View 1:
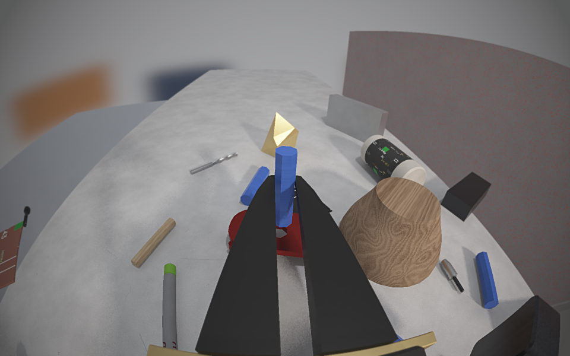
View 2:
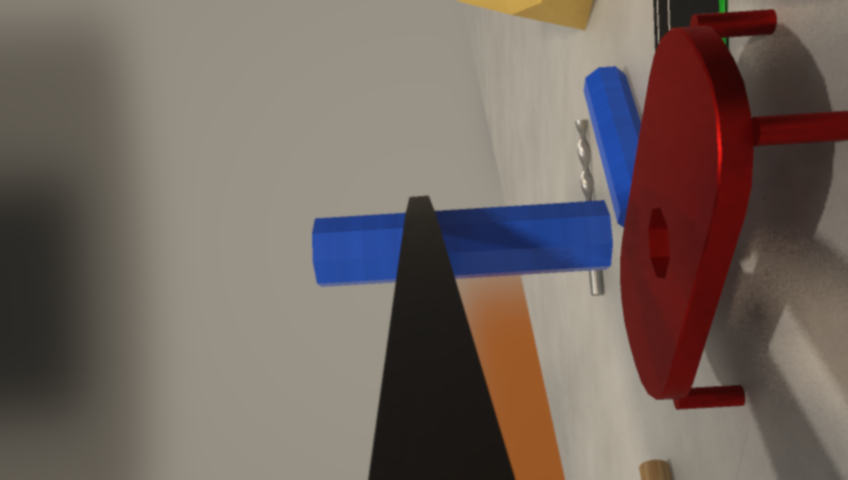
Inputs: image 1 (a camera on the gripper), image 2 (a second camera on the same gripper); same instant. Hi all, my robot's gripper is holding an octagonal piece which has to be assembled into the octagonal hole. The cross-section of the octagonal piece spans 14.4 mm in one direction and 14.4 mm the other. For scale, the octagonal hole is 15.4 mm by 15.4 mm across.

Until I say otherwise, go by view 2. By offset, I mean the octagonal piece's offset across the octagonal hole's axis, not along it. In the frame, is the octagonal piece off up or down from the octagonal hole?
up

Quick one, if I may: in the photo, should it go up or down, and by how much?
Down, 2.4 mm

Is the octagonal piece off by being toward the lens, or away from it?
Toward the lens, 2.3 mm.
